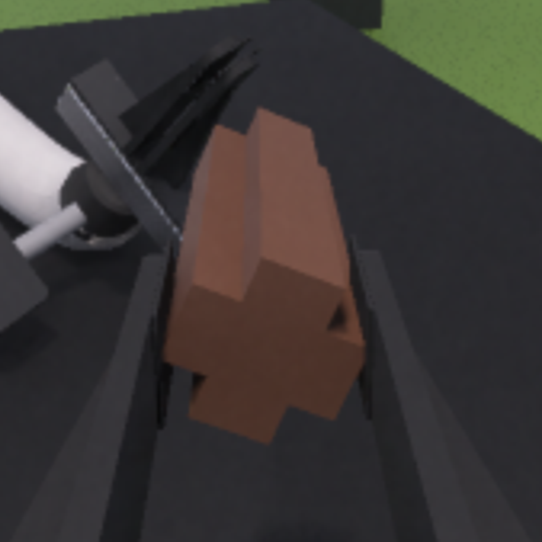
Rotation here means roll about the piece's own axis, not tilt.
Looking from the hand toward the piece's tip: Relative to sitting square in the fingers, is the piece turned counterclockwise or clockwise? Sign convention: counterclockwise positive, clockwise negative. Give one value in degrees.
-24
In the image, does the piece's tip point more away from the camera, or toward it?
away
